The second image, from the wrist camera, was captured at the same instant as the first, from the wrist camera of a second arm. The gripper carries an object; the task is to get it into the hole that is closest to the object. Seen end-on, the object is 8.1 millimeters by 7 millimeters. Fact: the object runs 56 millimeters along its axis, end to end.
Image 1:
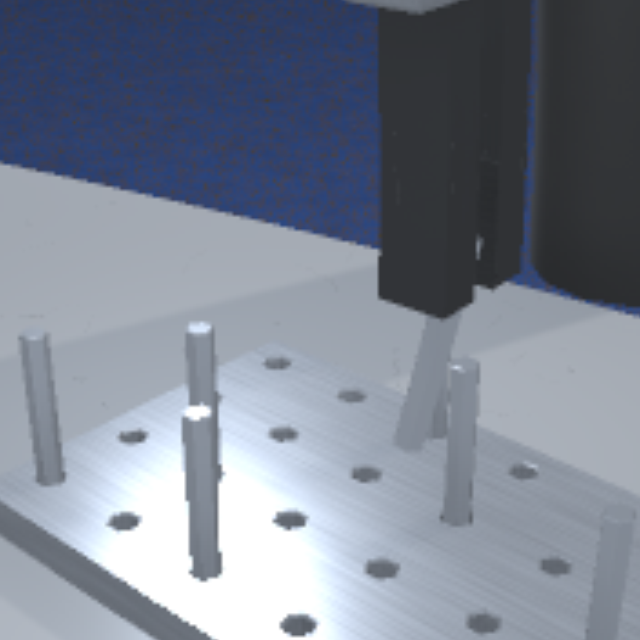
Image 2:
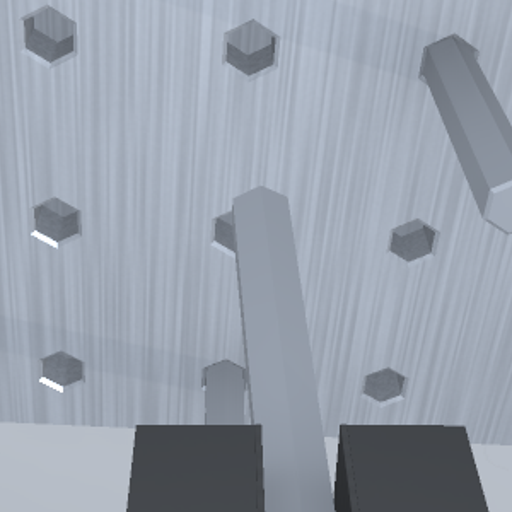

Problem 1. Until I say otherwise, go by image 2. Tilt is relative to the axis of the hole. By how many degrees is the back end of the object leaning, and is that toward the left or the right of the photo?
2°, toward the right.

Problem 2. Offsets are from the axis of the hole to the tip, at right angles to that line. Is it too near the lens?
No

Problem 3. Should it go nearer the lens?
Yes

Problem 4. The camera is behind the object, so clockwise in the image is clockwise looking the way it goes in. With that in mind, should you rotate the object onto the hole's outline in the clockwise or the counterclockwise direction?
Rotate it in the clockwise direction.

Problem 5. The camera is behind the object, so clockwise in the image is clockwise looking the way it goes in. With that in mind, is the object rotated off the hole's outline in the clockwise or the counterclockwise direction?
It's rotated off in the counterclockwise direction.

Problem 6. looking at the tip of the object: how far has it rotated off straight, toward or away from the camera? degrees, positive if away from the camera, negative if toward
-12°

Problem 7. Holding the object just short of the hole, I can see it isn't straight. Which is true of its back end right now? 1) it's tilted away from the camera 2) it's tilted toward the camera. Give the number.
1

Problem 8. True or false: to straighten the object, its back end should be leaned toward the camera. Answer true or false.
true
